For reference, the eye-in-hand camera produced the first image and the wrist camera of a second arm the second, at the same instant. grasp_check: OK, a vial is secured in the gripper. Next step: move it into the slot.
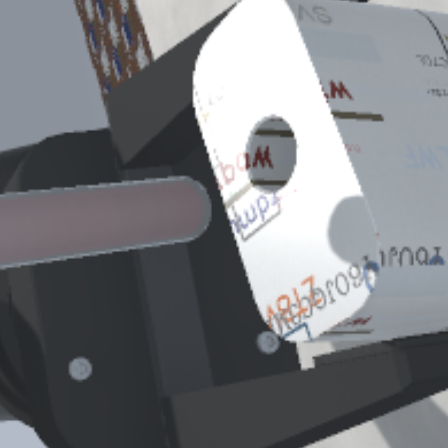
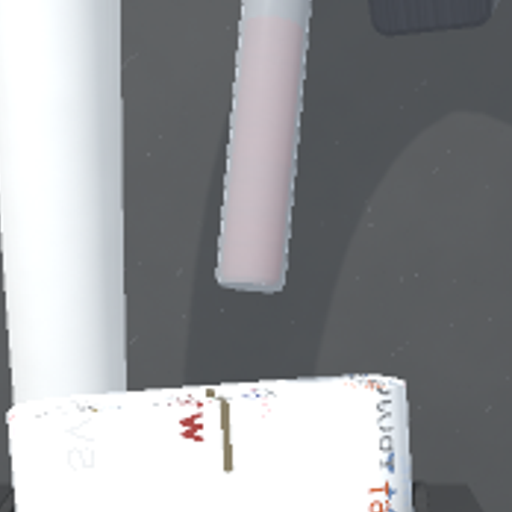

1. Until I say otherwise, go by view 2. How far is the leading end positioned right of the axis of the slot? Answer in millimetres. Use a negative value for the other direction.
6.9
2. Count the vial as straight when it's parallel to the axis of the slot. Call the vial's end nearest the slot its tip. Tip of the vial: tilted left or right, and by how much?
Left by 9°
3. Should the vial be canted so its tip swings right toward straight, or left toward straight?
Right
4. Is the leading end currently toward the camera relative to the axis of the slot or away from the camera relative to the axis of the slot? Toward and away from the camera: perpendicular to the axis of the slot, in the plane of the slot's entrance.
toward
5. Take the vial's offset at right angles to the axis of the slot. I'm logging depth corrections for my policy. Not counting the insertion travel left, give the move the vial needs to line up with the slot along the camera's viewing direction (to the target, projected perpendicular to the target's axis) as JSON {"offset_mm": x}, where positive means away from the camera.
{"offset_mm": 2.7}
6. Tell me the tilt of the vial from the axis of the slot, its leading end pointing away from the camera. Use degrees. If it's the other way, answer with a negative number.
-7
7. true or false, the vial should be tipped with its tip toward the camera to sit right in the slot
false
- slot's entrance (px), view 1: (270, 154)
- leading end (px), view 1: (189, 207)
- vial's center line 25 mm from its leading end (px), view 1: (32, 227)
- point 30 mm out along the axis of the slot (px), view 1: (71, 145)
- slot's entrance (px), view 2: (200, 394)
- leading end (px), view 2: (249, 287)
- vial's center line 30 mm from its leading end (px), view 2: (272, 43)
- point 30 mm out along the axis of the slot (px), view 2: (182, 147)
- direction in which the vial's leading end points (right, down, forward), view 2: [-0.09, 1.00, -0.04]
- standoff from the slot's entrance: 12.8 mm
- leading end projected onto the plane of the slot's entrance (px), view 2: (257, 392)
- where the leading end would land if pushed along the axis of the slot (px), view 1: (269, 209)
